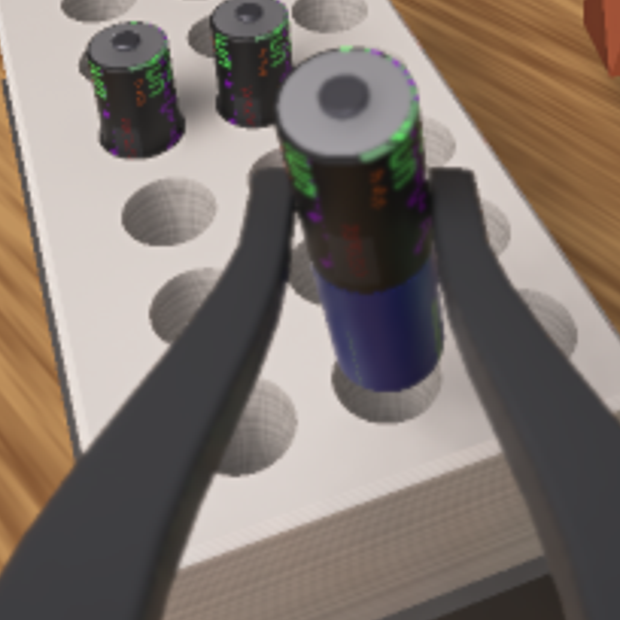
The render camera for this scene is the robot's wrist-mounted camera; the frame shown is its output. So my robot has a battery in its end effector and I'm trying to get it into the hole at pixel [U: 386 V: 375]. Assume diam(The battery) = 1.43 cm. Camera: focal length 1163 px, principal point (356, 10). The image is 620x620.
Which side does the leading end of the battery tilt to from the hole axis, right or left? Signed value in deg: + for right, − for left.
4
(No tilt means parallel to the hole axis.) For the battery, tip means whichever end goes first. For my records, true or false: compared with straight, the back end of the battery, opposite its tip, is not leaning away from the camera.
True
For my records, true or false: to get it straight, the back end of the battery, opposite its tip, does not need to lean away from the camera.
False
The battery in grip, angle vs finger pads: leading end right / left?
Right
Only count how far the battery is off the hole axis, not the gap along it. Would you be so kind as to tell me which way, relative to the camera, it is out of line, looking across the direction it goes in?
Toward the camera
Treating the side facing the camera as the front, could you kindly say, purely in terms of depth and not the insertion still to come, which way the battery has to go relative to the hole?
Toward the back
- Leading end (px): (388, 340)
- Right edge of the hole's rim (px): (441, 375)
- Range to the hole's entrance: 17.8 cm
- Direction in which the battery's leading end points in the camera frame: [0.11, 0.67, 0.73]
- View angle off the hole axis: 36°
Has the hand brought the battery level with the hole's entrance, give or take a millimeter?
No
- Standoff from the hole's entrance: 21.5 mm
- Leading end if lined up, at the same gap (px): (384, 276)
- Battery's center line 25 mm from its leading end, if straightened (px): (386, 201)
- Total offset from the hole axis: 10.5 mm
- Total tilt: 12°
